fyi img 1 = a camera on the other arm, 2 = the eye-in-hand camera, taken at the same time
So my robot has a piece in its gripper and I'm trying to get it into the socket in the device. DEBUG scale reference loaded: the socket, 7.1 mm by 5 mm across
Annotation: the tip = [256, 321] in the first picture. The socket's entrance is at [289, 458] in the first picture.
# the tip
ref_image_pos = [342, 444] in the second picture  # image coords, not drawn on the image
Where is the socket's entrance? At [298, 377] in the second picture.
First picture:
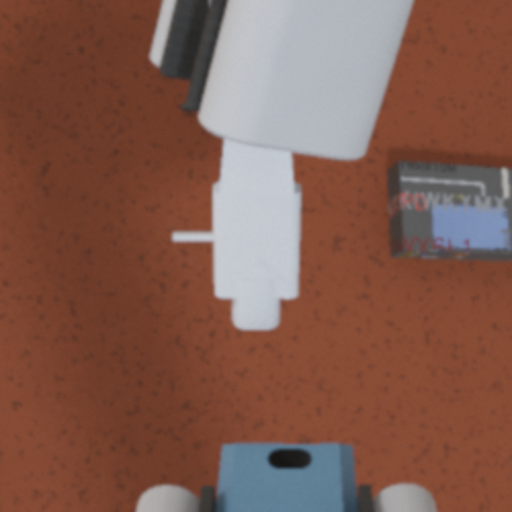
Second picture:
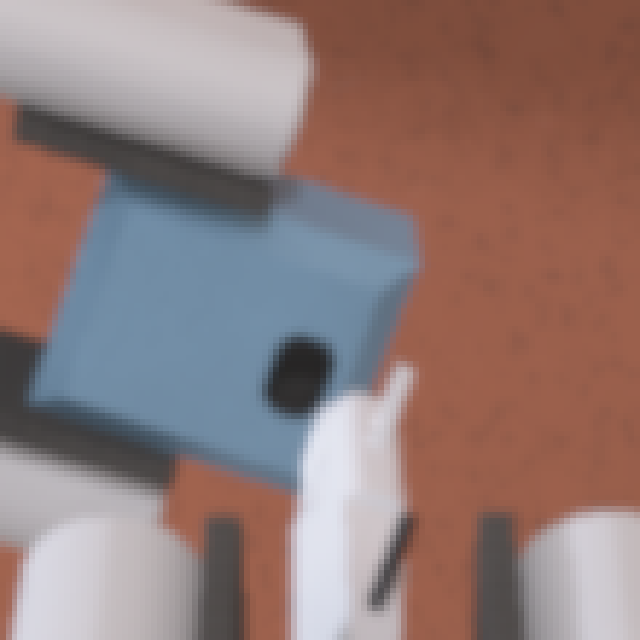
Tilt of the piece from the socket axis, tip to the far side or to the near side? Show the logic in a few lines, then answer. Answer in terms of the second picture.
If it were straight, the piece would be seen about 21° from end-on
It's seen about 23° from end-on
Its tail end leans 23 - 21 = 2° to the far side, so its tip points to the near side
Answer: near side
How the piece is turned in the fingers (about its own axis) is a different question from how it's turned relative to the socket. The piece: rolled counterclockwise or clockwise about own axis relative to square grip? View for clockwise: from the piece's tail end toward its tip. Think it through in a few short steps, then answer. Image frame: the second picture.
Across its tip, its midline runs from [310, 435] to [375, 454]
Square in the fingers, that would run from [308, 445] to [377, 444]
So it's rolled about 19° clockwise
Answer: clockwise
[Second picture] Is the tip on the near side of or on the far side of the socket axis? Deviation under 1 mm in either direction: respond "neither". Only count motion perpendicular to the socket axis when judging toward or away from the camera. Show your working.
The second picture: tip at [342, 444], socket at [298, 377]
The first picture: tip at [256, 321], socket at [289, 458]
Let g be the gap along the axis, d the offset away from the second picture's camera, and s the offset to the right in the second picture
s ≈ 3.2 mm
In the second picture it looks 4.7 mm out along the axis: 0.34 g + 0.94 d - 0.02 s = 4.7
In the first picture it looks 19.8 mm out along the axis: 0.75 g + 0.23 d + 0.62 s = 19.8
Solving: g = 25.0 mm, d = -4.0 mm
Answer: near side
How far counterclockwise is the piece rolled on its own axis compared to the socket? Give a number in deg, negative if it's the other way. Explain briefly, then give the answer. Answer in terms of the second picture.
Across its tip, its midline runs from [310, 435] to [375, 454]
Matched to the socket, that would run from [310, 434] to [375, 455]
So it's rolled about 1° counterclockwise
Answer: +1
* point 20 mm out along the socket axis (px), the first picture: [289, 356]
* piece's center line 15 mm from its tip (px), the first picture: [256, 228]
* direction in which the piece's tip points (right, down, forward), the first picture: [-0.02, 0.88, 0.48]
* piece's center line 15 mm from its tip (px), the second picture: [347, 536]
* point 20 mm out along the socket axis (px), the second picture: [298, 470]
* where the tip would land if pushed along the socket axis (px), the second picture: [338, 329]
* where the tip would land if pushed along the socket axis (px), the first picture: [260, 452]
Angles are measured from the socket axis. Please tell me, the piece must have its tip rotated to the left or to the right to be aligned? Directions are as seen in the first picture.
To the right.
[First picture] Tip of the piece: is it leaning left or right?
Left.
